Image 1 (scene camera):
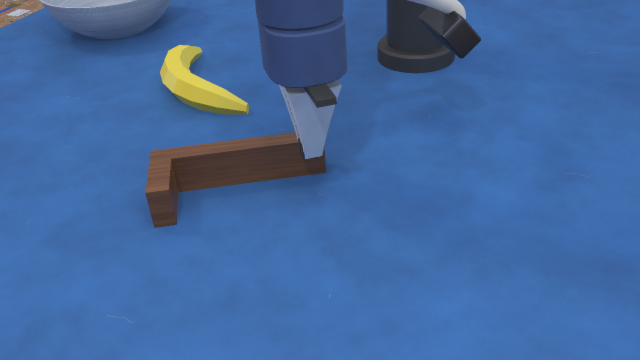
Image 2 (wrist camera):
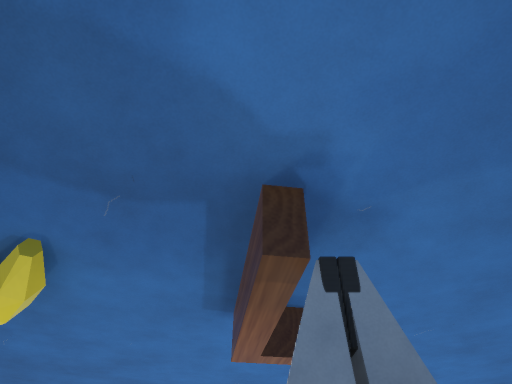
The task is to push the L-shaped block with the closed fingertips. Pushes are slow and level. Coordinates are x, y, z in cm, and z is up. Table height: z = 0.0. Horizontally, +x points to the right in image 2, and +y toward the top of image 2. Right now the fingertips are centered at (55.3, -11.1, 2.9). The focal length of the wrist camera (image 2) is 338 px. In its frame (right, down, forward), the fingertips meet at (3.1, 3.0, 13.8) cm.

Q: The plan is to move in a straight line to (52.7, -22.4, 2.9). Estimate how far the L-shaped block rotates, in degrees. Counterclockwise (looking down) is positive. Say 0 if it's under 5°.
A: 0

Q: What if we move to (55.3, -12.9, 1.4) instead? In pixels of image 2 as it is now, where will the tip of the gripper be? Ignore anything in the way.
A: (322, 256)

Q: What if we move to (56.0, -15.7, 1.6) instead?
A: (327, 285)

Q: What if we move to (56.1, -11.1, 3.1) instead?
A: (352, 271)
